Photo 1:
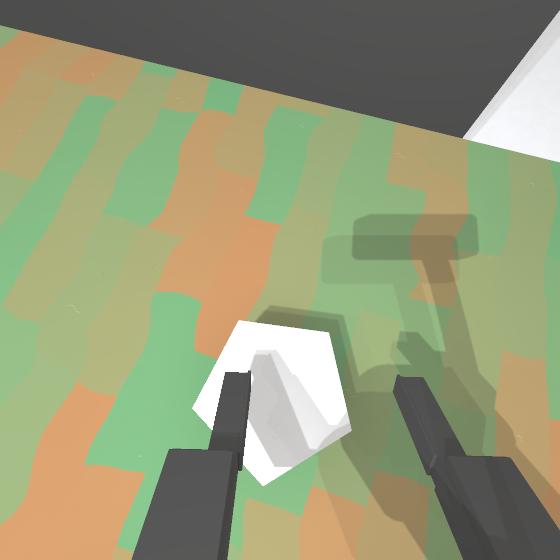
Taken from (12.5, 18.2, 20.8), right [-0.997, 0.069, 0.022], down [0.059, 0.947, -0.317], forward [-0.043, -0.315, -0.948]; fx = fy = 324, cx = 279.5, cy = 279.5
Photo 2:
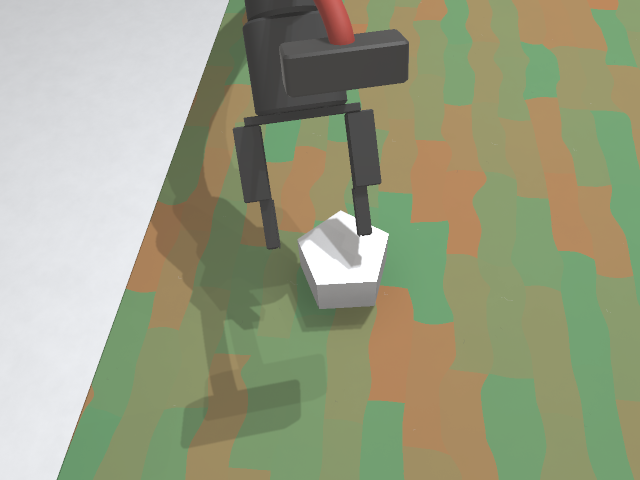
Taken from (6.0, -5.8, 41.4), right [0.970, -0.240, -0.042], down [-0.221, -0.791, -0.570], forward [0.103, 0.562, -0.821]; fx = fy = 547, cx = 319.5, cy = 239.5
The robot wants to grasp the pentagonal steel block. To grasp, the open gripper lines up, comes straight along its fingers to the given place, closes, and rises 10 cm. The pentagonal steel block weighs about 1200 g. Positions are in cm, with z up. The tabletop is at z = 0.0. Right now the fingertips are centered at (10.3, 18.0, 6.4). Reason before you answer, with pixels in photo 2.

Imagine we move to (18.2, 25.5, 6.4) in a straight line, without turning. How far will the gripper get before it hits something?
Path of the gripper's tip: (319, 241) to (386, 153)
Height above the table: 6.4 cm to 6.4 cm
Nothing is in the way.
Answer: All the way
